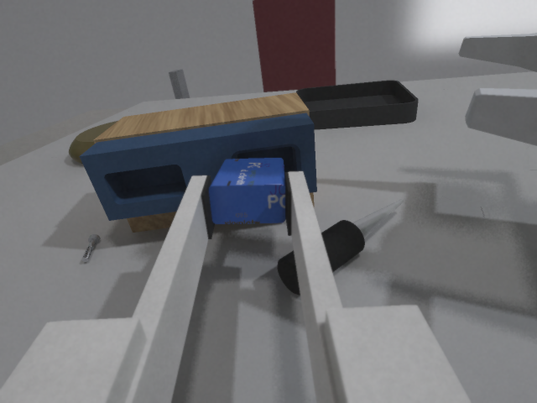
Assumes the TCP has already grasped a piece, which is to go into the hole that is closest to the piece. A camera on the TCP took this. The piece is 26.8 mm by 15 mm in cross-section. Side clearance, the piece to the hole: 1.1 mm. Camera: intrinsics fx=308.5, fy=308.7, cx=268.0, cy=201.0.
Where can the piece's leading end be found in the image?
(254, 174)
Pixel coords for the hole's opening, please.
(267, 168)
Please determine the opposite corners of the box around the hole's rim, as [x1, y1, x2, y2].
[234, 147, 298, 188]
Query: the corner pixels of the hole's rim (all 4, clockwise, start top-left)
(234, 155), (295, 147), (298, 179), (240, 188)
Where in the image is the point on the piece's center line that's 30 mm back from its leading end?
(248, 200)
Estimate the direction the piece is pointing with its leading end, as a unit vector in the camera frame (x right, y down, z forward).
[0.03, -0.40, 0.92]
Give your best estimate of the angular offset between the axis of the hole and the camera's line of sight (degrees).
24°
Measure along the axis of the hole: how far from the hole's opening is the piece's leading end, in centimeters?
0.80 cm
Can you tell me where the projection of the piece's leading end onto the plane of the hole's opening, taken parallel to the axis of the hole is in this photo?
(253, 167)
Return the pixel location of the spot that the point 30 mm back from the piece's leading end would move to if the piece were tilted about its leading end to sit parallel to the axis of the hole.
(256, 208)
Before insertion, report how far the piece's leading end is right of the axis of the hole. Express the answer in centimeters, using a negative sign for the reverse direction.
-0.62
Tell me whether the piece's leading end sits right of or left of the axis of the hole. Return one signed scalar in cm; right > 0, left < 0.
-0.62
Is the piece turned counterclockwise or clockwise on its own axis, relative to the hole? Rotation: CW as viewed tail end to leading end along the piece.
Clockwise
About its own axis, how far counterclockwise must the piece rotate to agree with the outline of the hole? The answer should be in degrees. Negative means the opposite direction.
5
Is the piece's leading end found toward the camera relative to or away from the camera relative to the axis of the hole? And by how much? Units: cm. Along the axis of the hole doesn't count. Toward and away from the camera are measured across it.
Toward, 0.12 cm
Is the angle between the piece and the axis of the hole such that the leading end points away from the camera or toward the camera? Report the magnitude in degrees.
Away, 7°
